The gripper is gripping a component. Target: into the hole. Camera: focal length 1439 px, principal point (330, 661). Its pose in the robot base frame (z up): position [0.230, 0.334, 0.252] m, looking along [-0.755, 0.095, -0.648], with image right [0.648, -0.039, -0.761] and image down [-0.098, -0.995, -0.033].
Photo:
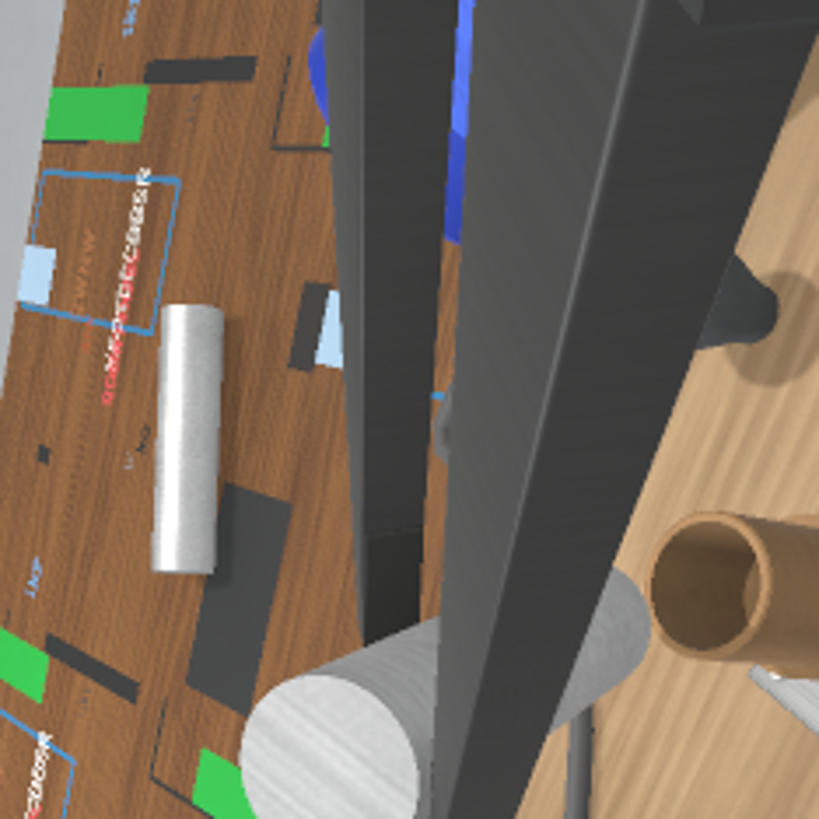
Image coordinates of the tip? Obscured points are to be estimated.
(585, 624)
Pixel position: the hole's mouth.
(703, 585)
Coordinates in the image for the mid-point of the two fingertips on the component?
(420, 749)
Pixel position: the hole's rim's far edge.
(651, 581)
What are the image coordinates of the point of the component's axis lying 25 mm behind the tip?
(523, 660)
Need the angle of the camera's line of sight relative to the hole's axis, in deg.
35
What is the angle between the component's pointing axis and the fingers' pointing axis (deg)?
60
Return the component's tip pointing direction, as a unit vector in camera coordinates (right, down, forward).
[0.46, -0.20, 0.87]
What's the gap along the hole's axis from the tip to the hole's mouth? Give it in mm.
18.7 mm
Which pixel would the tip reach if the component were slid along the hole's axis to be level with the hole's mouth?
(667, 631)
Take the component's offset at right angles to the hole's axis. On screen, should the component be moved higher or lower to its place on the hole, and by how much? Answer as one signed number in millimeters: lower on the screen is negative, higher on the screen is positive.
+7.1 mm
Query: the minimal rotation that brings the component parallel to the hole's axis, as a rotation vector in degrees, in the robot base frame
[-16, -20, 0]
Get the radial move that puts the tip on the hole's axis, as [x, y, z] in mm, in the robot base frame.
[6.8, 5.8, 0.0]
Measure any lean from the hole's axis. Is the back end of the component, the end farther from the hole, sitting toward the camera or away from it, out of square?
Toward the camera
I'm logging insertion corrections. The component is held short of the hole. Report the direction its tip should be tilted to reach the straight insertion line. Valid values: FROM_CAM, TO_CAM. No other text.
TO_CAM
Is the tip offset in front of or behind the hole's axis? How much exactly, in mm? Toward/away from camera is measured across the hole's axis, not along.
5.4 mm behind
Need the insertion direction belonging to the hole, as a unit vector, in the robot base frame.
[0.00, 0.00, -1.00]
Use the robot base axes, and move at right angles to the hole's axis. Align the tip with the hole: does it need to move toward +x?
Yes
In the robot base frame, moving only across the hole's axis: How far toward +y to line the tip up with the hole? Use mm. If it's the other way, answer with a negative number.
5.8
